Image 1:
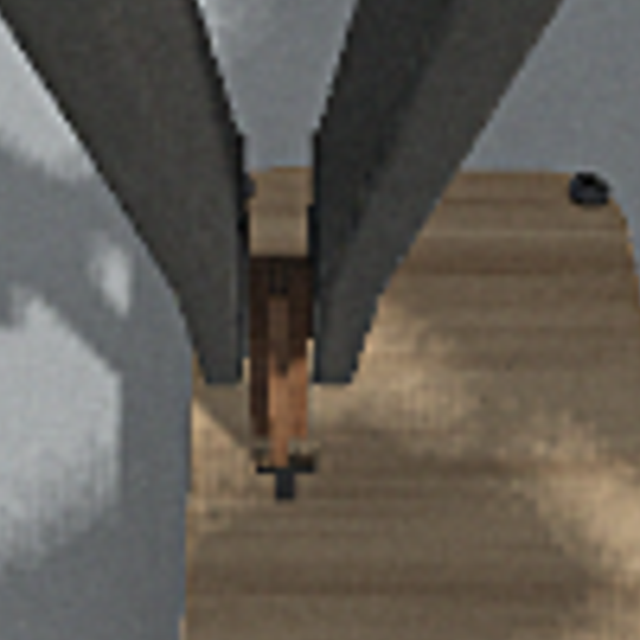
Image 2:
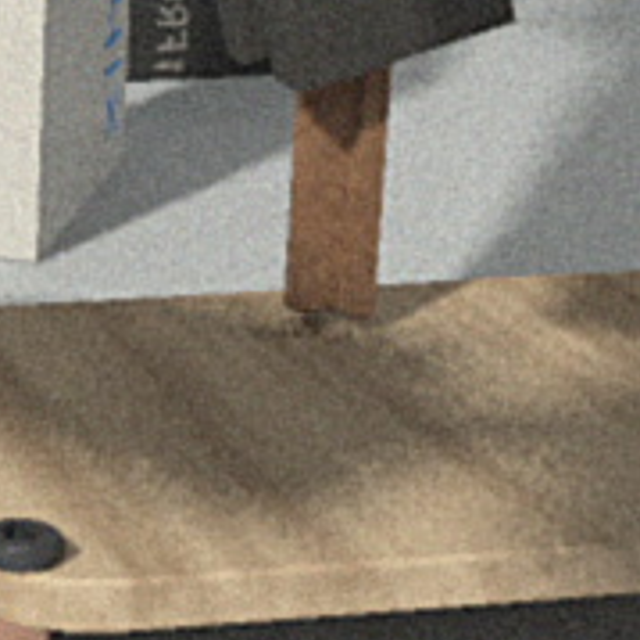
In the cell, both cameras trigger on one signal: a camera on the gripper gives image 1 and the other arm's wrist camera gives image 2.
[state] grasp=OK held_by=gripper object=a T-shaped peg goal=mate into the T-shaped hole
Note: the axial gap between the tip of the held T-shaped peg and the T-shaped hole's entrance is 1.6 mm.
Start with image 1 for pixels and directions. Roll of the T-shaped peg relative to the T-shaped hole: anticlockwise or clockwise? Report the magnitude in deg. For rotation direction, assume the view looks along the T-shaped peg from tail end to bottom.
0.3° clockwise

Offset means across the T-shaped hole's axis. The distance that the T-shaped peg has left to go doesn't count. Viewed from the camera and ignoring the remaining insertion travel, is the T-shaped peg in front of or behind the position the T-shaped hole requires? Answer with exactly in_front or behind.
behind

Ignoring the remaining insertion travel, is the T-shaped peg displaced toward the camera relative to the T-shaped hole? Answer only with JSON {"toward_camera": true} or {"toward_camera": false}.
{"toward_camera": false}
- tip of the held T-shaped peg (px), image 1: (279, 448)
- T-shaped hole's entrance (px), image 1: (286, 474)
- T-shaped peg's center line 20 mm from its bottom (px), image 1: (278, 352)
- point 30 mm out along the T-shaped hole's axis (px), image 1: (286, 328)
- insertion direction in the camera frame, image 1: [0.01, 0.50, 0.86]
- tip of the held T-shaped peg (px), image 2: (322, 309)
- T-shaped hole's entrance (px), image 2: (294, 330)
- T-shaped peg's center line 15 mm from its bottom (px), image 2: (332, 156)
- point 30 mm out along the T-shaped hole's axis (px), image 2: (314, 19)
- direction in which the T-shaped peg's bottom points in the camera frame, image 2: [0.01, 0.96, 0.26]
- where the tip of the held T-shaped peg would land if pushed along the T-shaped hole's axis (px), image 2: (321, 325)
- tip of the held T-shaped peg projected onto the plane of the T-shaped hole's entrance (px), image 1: (279, 455)
